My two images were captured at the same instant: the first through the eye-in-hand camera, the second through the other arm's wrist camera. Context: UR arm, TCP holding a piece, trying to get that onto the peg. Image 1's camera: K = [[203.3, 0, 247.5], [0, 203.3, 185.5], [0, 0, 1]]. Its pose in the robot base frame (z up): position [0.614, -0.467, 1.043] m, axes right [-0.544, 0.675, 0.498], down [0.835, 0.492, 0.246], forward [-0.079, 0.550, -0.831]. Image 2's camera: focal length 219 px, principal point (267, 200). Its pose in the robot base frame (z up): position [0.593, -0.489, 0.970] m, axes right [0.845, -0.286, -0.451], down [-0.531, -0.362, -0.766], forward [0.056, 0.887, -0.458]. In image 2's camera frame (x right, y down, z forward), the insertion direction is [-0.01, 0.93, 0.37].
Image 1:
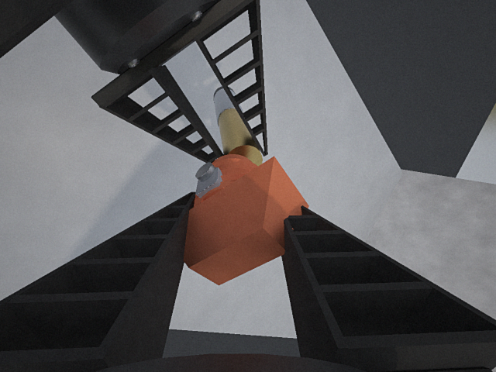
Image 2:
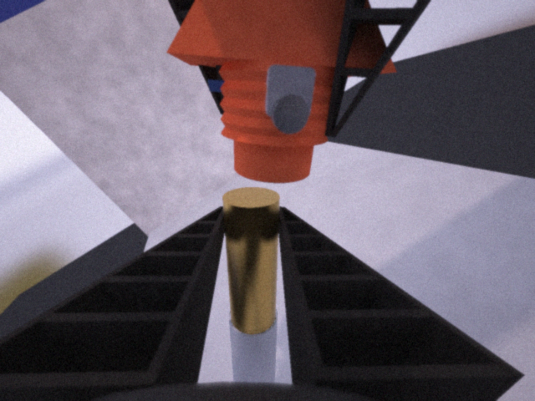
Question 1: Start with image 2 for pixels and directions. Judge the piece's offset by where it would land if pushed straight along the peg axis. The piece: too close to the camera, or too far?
Too close

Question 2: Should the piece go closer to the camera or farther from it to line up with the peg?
Farther

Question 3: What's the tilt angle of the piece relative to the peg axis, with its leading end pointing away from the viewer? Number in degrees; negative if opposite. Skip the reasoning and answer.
5

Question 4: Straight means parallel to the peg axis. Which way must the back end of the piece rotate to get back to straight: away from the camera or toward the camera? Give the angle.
Away from the camera, 5°

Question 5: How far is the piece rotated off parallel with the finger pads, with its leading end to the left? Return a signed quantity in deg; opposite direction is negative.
-3
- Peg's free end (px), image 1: (244, 162)
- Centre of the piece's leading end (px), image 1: (232, 176)
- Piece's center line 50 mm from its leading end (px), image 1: (237, 250)
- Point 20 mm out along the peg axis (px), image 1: (250, 181)
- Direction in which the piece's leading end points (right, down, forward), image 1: [-0.10, -0.59, 0.80]
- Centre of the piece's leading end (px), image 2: (271, 169)
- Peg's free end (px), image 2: (251, 196)
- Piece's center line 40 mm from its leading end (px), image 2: (281, 39)
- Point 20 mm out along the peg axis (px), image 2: (250, 146)
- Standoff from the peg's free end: 12.0 mm
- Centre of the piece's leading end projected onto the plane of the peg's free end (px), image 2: (271, 198)
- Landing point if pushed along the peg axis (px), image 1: (230, 165)
